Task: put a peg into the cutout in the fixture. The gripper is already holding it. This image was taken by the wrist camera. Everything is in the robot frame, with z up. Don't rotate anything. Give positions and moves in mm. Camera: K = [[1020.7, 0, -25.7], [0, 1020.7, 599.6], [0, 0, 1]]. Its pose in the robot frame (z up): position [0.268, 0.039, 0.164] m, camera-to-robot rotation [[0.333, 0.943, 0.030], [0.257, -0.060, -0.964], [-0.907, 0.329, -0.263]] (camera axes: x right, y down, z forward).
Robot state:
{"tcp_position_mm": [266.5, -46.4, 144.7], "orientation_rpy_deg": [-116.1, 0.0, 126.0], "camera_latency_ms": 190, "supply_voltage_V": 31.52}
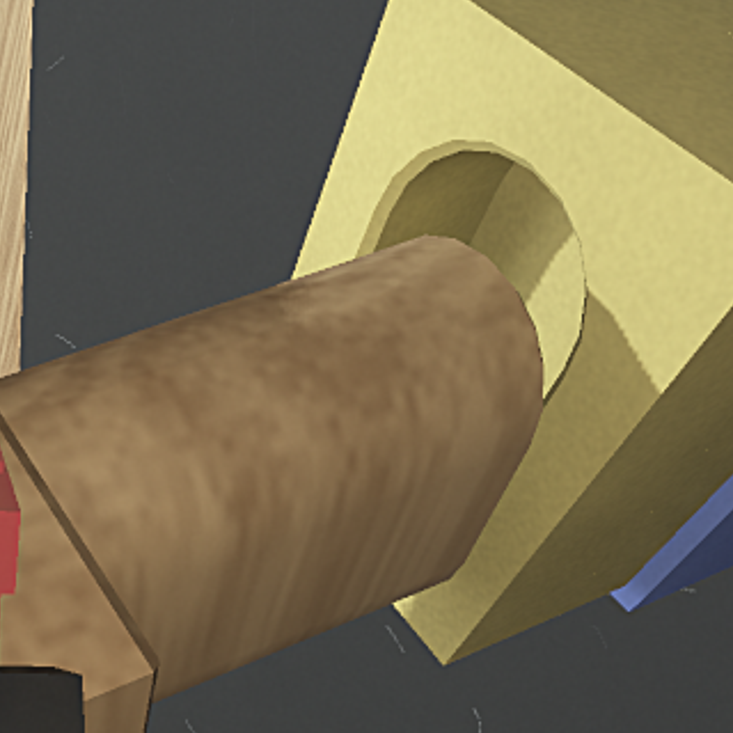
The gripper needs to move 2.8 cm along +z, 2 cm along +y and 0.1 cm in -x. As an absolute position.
[265.5, -26.4, 172.7]
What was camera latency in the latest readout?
190 ms
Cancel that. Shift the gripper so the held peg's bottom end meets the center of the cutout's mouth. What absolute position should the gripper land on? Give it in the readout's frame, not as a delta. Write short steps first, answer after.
Now at [266.5, -46.4, 144.7]
Move by [-5.9, -1.6, -3.8]
x: 266.5 - 5.9 = 260.6
y: -46.4 - 1.6 = -48.0
z: 144.7 - 3.8 = 140.9
Answer: [260.6, -48.0, 140.9]
